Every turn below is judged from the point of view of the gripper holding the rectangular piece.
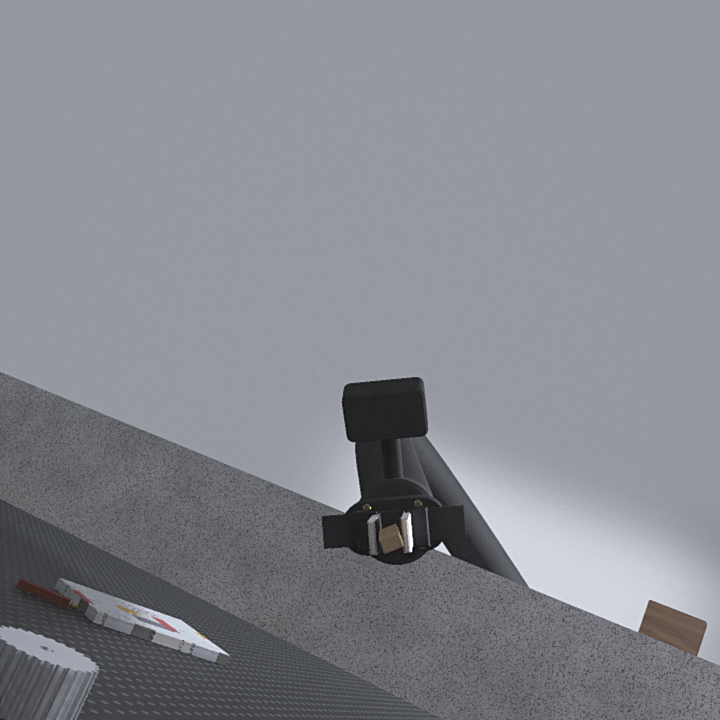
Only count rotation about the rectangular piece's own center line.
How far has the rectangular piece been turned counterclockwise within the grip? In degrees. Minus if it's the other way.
-16.7
